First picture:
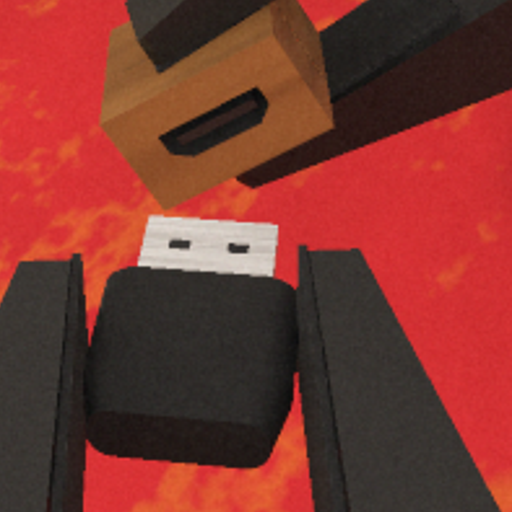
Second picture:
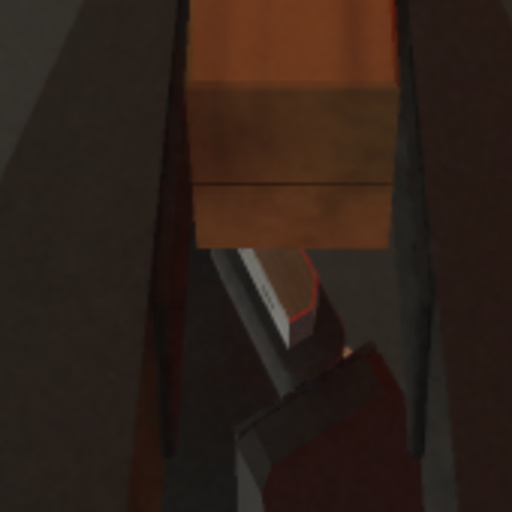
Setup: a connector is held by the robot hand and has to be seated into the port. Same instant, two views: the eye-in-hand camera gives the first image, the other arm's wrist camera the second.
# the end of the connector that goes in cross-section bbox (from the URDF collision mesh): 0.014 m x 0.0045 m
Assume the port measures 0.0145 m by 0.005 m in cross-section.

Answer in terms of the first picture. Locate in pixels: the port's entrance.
[217, 125]
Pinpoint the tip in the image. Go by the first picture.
[214, 234]
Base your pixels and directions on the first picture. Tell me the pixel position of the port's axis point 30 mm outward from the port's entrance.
[221, 287]
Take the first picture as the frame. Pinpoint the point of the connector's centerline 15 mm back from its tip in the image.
[195, 340]
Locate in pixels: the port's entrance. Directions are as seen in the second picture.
[292, 105]
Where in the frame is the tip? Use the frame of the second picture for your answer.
[272, 241]
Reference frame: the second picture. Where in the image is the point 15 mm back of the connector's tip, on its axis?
[274, 288]
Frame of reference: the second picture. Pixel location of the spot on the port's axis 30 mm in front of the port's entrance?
[292, 269]
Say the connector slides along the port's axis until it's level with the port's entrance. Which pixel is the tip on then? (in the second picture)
[270, 109]
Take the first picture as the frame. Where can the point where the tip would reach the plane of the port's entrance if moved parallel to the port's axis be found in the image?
[211, 113]
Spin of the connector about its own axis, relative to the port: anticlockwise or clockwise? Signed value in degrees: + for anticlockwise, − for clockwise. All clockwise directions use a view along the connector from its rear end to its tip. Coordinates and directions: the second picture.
-30
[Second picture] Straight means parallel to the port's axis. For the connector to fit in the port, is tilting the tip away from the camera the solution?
Yes
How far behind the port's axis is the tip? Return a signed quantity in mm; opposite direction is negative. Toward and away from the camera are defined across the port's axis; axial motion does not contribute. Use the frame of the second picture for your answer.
-0.4
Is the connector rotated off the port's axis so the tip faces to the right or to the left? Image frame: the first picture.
Right
